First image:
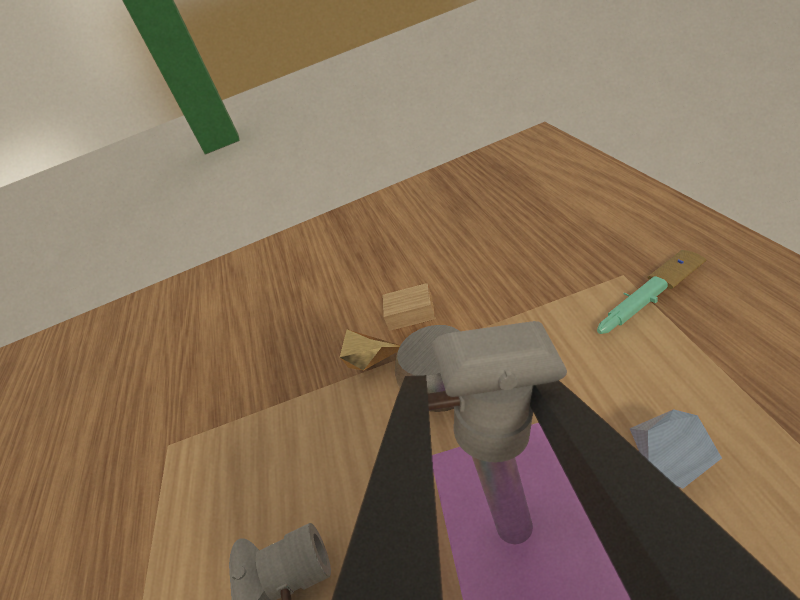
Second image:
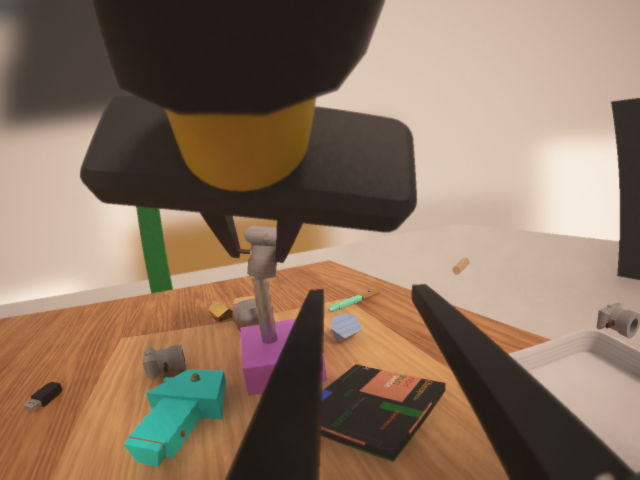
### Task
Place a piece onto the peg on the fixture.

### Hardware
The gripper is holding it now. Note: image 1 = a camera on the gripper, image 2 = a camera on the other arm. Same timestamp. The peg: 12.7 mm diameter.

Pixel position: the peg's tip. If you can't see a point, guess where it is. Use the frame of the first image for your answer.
(487, 436)
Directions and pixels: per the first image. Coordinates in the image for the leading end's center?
(491, 430)
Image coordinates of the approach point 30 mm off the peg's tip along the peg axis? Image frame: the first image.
(466, 367)
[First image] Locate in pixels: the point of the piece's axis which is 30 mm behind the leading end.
(497, 357)
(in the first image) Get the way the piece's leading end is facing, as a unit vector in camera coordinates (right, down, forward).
[0.05, 0.78, 0.62]
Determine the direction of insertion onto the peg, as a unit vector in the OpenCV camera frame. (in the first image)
[0.28, 0.75, 0.60]
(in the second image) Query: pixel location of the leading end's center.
(261, 274)
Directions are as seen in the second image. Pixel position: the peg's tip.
(259, 278)
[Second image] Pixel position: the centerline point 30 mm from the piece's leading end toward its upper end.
(265, 235)
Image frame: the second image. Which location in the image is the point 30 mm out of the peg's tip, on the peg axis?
(254, 239)
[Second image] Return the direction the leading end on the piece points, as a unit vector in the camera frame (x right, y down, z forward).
[-0.12, 0.98, 0.13]
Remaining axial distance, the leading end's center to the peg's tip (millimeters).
3 mm
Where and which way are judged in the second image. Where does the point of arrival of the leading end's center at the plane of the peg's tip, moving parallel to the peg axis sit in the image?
(261, 277)
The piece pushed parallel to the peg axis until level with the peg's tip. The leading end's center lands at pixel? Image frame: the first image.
(492, 436)
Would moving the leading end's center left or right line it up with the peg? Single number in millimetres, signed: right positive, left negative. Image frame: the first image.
-2
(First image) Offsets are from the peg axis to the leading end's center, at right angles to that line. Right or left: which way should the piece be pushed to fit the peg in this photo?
It should be pushed to the left.
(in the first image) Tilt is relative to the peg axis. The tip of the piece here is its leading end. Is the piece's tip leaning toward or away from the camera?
It's leaning away from the camera.
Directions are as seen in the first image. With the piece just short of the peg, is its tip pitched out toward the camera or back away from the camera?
Back away from the camera
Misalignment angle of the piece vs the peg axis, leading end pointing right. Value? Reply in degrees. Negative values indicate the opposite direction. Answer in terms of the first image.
-13
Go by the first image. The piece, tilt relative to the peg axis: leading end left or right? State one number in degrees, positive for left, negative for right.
13
